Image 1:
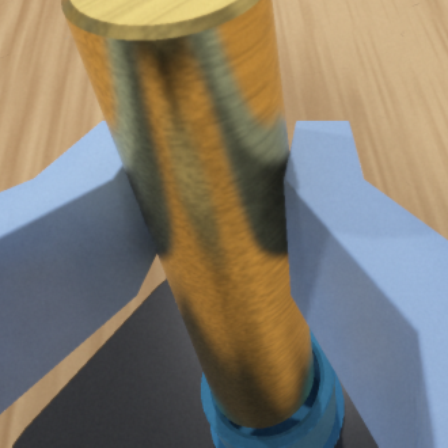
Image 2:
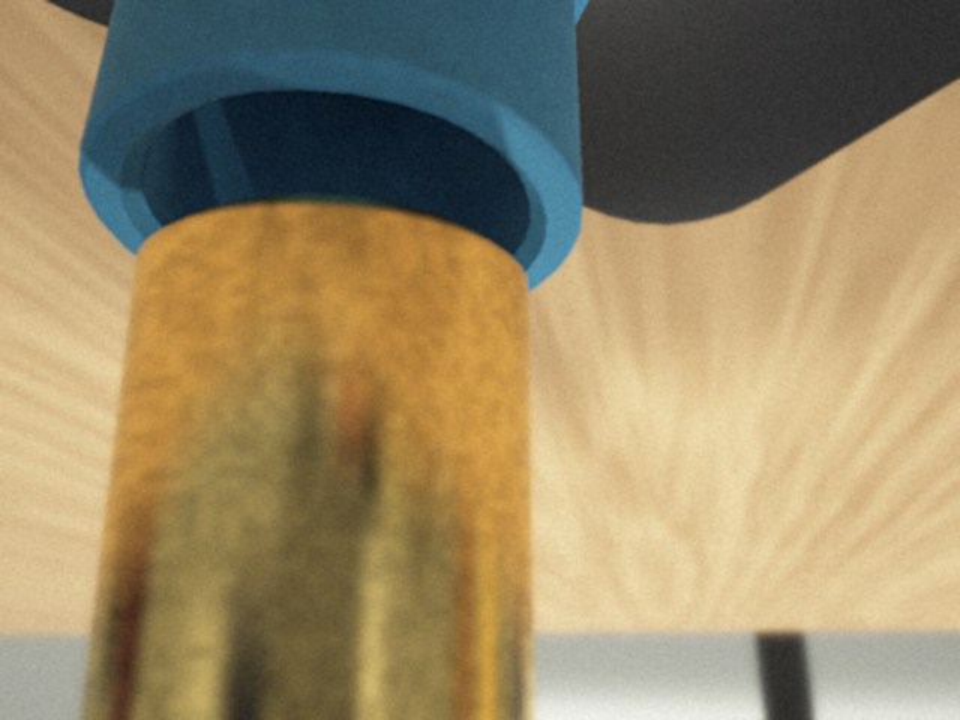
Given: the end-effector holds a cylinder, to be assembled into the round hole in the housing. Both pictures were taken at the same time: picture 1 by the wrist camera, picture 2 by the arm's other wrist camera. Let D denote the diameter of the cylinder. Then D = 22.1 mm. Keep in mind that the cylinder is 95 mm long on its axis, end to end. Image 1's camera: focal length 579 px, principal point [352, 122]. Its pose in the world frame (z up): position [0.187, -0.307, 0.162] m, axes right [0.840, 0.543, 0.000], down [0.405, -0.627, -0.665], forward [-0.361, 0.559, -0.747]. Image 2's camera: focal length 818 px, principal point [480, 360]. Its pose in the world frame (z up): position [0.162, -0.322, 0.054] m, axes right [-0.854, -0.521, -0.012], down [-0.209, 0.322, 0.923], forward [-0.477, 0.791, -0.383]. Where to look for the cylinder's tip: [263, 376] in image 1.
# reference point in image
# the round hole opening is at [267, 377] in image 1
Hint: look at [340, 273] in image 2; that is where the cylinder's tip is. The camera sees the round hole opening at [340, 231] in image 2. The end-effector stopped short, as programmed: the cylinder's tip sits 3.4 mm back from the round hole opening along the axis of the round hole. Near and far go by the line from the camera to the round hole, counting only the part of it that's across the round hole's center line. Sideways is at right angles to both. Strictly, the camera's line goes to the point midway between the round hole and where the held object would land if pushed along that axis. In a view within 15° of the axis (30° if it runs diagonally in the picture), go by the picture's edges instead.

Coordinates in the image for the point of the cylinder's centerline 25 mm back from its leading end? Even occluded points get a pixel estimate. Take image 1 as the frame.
[248, 315]
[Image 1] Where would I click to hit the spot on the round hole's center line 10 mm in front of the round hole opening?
[262, 361]
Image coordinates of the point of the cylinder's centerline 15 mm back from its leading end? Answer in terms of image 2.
[327, 534]
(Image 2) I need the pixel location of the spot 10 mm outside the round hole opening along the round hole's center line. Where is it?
[327, 383]
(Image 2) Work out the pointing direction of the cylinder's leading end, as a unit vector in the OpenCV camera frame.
[0.00, -0.96, 0.27]
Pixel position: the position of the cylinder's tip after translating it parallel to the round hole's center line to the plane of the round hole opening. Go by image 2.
[344, 223]
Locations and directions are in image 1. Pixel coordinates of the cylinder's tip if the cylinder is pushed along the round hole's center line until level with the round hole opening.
[265, 381]
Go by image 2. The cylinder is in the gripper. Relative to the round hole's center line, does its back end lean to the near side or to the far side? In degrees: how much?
6.5° to the far side
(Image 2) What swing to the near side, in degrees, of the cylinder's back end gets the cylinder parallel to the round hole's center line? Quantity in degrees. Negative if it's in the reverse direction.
6.5
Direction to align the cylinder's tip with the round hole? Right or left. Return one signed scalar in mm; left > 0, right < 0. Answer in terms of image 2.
0
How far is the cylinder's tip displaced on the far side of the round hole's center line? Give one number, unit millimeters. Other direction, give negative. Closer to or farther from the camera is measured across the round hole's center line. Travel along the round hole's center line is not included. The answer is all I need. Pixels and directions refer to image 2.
-1
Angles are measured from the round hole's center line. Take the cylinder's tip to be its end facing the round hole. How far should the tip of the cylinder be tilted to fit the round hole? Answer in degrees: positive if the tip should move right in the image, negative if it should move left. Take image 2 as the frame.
+2.0°
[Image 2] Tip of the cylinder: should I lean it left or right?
Right.
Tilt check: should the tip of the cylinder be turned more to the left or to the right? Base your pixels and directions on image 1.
right
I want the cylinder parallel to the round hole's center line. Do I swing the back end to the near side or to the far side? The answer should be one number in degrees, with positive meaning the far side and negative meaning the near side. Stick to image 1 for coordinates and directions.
-6.4
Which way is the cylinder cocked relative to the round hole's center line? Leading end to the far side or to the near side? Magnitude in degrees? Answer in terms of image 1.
6.4° to the near side
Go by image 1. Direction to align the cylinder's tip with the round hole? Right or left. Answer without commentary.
Right
